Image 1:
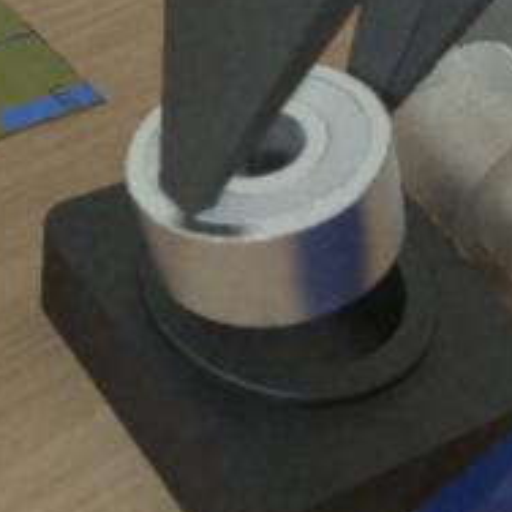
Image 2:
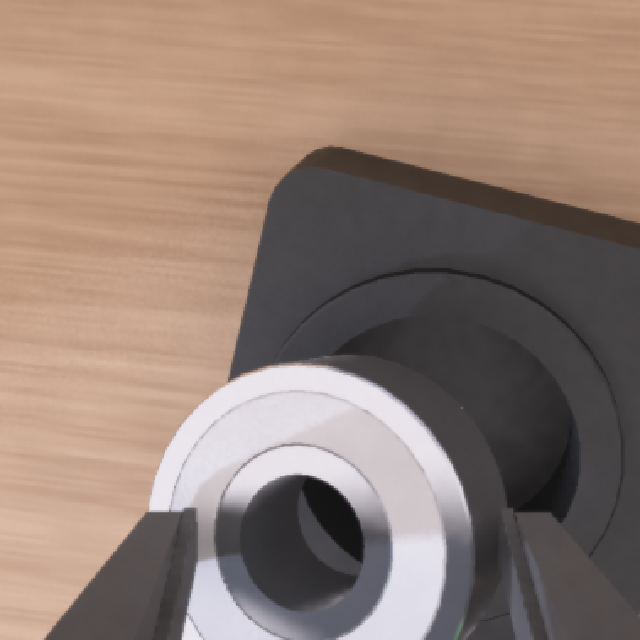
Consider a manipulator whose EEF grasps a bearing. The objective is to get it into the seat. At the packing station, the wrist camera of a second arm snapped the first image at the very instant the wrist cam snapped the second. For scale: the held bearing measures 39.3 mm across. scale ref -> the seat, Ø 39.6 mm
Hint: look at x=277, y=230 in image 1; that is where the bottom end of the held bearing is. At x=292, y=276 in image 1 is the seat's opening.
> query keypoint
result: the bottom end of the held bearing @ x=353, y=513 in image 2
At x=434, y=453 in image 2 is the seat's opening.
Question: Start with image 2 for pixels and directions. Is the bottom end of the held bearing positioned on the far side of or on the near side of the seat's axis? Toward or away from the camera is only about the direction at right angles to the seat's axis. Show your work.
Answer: Image 2: leading end at x=353, y=513, seat at x=434, y=453
Image 1: leading end at x=277, y=230, seat at x=292, y=276
Let g be the gap along the axis, d the offset away from image 2's camera, and s the offset to the right in image 2
s ≈ -9.0 mm
In image 2 it looks 8.6 mm out along the axis: 0.39 g + 0.92 d + 0.06 s = 8.6
In image 1 it looks 6.3 mm out along the axis: 0.71 g - 0.46 d + 0.53 s = 6.3
Solving: g = 17.3 mm, d = 2.6 mm
Final answer: far side
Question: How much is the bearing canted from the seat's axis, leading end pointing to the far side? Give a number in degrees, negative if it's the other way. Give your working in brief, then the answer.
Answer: Leading end at x=353, y=513
10 mm back along its center line: x=324, y=529
If it were straight, that would be at x=343, y=552
The difference has a component of 15.9 px to the near side
At about 7.95 px/mm, that's 15.9 / 7.95 = 2.0 mm
Its tail end leans asin(2.0 / 10) = 12° that way, so its leading end points to the far side
Final answer: +12
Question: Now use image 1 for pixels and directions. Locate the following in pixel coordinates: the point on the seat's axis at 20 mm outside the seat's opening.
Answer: x=314, y=187
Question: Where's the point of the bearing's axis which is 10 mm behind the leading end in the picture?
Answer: x=265, y=181
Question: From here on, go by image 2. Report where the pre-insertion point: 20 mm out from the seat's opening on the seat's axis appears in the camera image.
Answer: x=426, y=519
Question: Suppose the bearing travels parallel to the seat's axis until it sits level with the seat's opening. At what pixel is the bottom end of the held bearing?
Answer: x=367, y=457
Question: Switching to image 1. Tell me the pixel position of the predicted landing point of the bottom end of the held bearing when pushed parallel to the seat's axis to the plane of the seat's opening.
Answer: x=259, y=306
